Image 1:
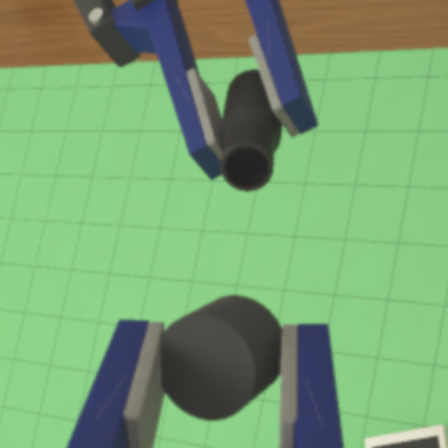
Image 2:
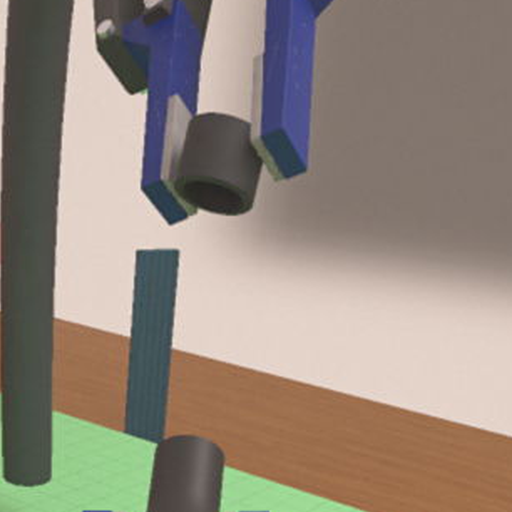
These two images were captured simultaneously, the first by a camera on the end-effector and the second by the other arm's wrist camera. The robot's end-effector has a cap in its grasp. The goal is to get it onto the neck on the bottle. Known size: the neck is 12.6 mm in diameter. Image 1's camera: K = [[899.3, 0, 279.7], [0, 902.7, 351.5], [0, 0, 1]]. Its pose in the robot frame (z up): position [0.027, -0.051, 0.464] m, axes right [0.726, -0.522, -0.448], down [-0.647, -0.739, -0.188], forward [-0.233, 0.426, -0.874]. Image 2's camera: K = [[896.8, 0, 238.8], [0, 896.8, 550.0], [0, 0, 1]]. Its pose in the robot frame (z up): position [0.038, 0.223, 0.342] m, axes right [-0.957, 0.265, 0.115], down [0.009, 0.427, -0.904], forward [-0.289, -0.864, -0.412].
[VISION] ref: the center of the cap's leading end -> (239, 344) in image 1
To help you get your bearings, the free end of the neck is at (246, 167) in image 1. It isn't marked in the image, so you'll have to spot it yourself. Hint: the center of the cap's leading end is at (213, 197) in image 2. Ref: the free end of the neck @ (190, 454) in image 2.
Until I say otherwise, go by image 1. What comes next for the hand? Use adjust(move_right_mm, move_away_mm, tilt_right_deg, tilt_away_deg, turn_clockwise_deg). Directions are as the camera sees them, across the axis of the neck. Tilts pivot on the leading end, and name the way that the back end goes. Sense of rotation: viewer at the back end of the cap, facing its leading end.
adjust(-2.4, -0.3, 22, 17, 0)
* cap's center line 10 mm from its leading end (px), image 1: (215, 361)
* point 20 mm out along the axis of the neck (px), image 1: (242, 207)
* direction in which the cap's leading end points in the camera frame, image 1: [0.37, -0.28, 0.89]
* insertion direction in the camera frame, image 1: [0.02, -0.60, 0.80]
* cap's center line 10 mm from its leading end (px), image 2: (223, 153)
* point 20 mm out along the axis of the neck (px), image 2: (200, 368)
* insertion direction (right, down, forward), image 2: [-0.07, 0.87, -0.48]
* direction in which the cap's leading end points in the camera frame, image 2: [-0.23, 0.97, -0.04]
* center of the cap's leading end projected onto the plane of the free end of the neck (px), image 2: (180, 459)
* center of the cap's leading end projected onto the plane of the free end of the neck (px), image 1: (256, 170)
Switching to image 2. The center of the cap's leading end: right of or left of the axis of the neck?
left
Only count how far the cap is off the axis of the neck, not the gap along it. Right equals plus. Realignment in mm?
2 mm
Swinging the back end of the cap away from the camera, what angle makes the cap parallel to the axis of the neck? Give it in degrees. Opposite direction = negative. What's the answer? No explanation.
27
